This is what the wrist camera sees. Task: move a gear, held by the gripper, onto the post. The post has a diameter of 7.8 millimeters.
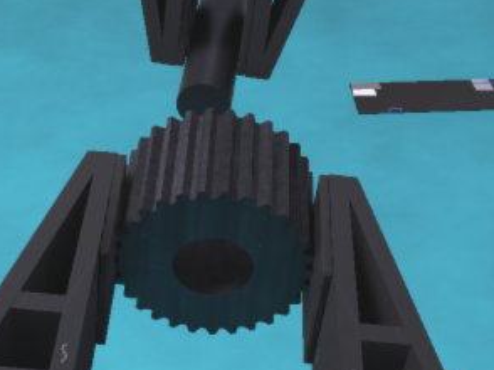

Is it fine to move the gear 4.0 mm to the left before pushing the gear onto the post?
No. Swing the gear's back end 3.4° to the left, pivoting on its leading end. Then make that move, and slide it straight on.
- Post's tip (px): (203, 106)
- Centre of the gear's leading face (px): (219, 181)
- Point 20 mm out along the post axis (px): (184, 202)
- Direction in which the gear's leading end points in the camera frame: [0.02, -0.60, 0.80]
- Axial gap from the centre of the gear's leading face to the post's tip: 15.3 mm
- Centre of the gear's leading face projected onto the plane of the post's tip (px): (231, 110)
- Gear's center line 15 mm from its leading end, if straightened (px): (205, 265)
